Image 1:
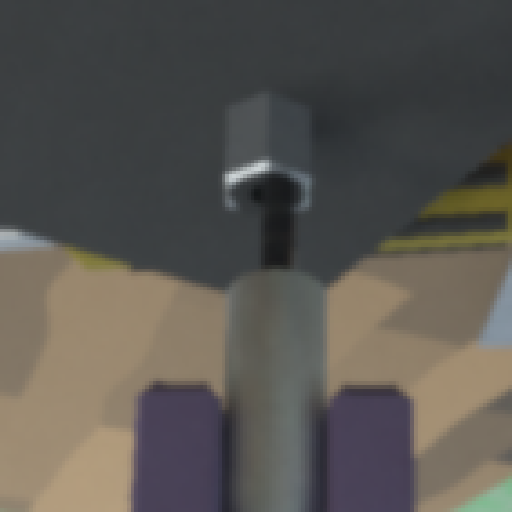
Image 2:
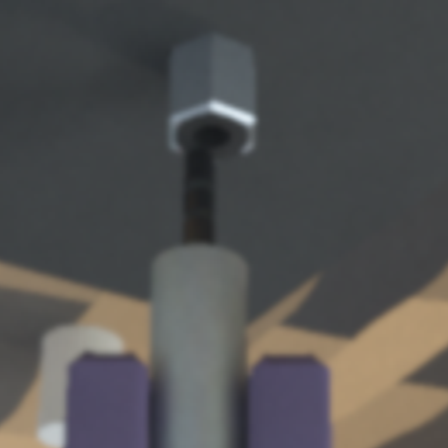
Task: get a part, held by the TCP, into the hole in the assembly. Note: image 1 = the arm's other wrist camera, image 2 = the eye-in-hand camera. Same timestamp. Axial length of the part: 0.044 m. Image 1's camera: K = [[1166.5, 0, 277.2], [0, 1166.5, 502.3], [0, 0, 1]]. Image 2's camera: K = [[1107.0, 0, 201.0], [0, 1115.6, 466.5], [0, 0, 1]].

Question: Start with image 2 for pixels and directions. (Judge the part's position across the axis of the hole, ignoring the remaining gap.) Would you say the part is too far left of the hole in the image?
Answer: Yes
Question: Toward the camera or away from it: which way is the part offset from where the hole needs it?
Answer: Away
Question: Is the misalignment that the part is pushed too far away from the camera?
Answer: Yes
